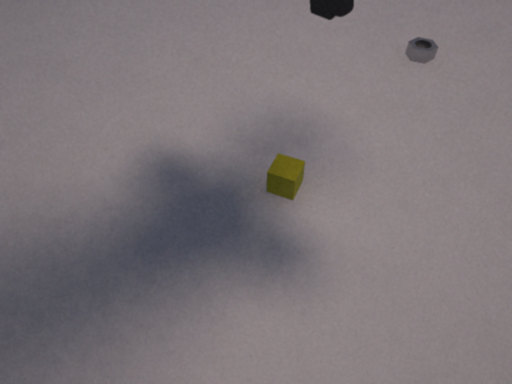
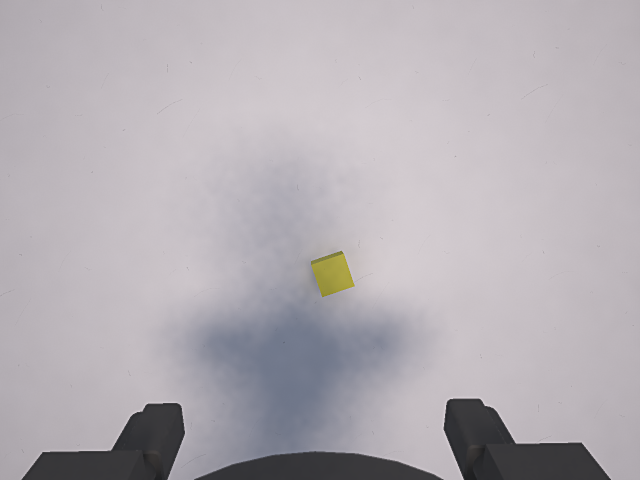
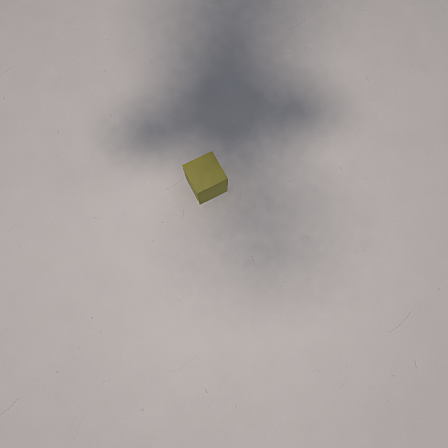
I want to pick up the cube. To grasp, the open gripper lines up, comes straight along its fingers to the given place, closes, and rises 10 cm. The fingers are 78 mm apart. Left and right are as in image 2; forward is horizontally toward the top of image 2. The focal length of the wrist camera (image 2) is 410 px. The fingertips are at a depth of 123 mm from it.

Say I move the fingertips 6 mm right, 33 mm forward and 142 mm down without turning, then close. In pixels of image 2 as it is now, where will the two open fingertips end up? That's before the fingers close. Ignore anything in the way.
(262, 258) and (384, 257)

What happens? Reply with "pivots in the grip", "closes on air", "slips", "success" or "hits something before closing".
success
